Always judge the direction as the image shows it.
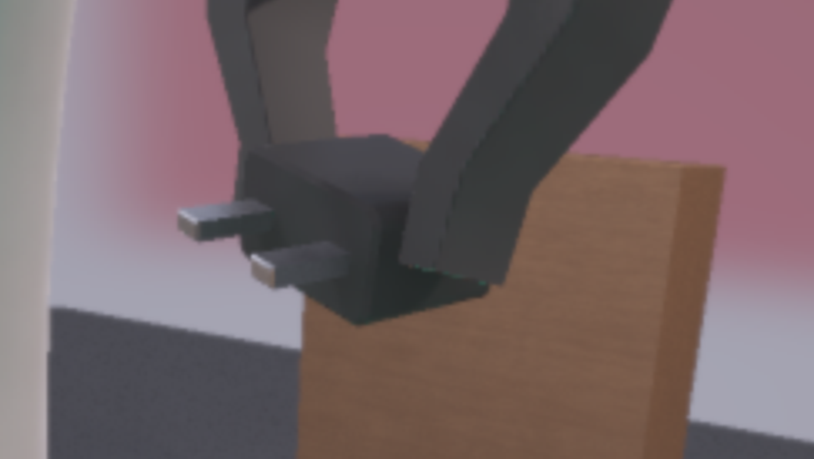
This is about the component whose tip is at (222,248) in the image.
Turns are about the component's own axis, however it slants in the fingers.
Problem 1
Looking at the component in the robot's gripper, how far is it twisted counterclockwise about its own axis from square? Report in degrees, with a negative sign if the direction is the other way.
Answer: -13.8
